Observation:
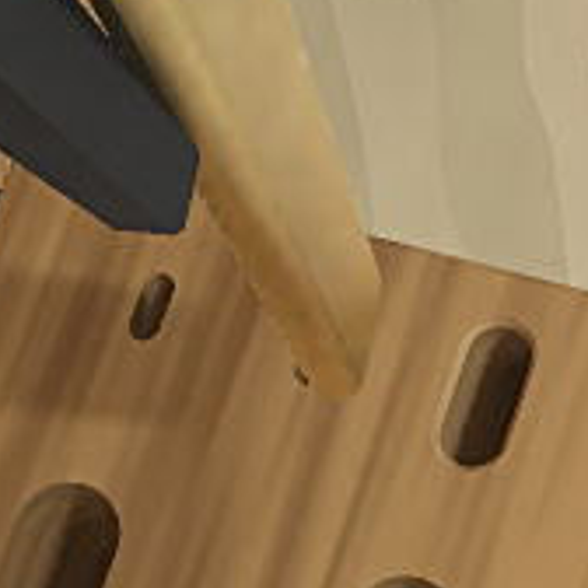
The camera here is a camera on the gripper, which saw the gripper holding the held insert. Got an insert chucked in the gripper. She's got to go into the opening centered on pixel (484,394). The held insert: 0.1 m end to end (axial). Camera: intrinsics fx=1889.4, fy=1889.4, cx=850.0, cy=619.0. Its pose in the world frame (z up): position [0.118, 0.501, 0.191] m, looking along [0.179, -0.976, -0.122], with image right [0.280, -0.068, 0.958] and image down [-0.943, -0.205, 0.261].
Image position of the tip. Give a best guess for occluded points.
[344, 327]
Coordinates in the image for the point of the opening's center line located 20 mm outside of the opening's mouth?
[437, 335]
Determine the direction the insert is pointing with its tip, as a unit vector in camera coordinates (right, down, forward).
[-0.15, 0.11, 0.98]
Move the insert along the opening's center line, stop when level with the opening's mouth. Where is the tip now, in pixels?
[422, 412]
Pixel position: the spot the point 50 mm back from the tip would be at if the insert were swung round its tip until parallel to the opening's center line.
[138, 104]
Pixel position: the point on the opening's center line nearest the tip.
[414, 306]
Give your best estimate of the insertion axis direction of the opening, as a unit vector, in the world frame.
[0.00, -1.00, 0.00]
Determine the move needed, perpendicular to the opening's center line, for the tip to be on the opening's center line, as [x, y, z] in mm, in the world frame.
[4.1, 0.0, 6.5]
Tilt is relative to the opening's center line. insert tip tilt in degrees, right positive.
-12
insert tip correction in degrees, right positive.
12
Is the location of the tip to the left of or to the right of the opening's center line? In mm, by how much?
Left, 7.4 mm
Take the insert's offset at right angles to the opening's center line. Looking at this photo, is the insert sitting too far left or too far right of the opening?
It's sitting too far left.
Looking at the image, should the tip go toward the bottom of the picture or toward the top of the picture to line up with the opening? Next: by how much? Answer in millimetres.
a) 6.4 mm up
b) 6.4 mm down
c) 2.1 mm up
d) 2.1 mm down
c
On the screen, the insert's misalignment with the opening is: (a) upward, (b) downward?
(b) downward
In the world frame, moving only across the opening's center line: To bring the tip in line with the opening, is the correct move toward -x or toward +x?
+x
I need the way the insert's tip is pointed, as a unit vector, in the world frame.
[0.03, -0.97, -0.23]
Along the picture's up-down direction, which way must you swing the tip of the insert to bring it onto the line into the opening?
Downward
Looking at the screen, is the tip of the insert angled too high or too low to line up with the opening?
Too high
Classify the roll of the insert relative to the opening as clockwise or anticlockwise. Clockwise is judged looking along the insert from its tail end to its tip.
Anticlockwise
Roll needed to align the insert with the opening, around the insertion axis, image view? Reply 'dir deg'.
cw 9
